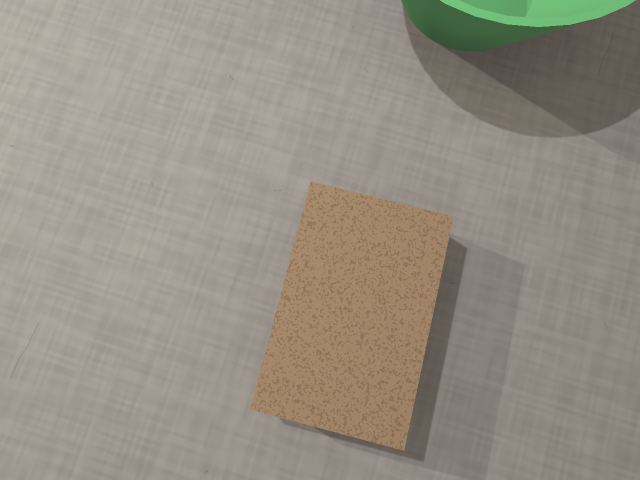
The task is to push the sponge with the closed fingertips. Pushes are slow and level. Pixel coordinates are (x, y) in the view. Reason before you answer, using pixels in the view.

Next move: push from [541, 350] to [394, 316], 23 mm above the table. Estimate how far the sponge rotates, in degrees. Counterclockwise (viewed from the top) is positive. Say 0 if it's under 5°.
Center of mass: [352, 308]
Looking along the push, its line passes 1 mm right of the center of mass.
That leaves almost no lever to turn it.
Answer: 0
